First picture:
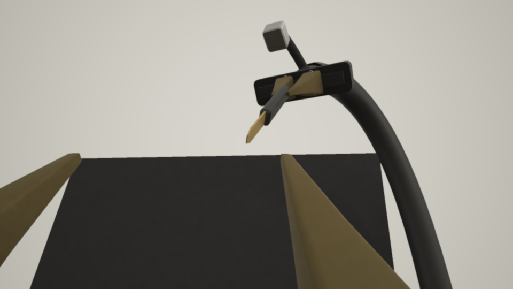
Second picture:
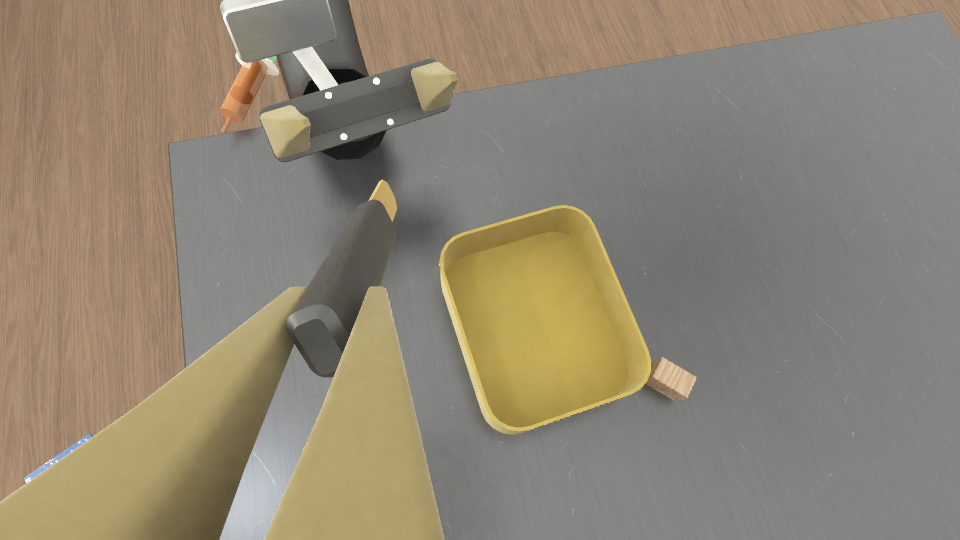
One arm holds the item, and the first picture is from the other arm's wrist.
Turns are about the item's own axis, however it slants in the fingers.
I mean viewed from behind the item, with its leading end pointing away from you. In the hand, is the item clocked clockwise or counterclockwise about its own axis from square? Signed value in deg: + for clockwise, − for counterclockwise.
-24
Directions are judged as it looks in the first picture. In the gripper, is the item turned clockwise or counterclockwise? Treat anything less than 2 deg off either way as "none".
clockwise
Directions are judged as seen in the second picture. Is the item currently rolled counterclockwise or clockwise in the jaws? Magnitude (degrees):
24 deg counterclockwise
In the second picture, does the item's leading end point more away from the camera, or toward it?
away
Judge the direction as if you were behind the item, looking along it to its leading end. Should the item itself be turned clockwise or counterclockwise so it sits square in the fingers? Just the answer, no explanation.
clockwise
